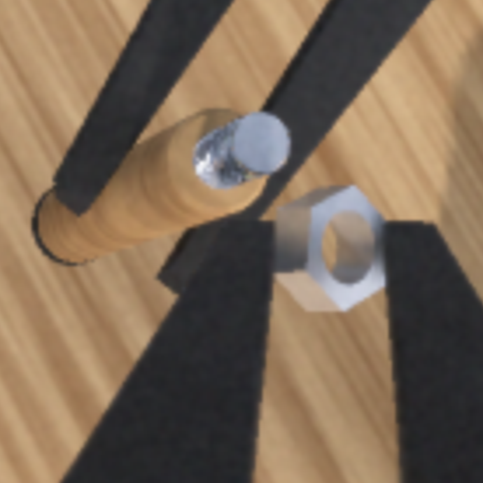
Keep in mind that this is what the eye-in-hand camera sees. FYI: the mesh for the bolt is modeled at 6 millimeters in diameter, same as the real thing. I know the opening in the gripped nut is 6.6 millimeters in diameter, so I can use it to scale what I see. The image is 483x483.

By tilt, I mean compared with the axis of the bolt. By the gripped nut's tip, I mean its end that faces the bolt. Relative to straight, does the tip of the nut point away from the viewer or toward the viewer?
toward
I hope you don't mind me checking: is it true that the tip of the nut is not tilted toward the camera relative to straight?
No
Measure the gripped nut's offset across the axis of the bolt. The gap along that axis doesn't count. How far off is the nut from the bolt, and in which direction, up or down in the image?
10.5 mm down
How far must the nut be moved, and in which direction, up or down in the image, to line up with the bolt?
10.5 mm up
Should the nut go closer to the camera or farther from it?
Closer
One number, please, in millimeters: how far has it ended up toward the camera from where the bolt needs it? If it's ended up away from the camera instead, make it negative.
-0.9 mm
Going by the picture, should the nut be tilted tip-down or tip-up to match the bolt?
tip-down
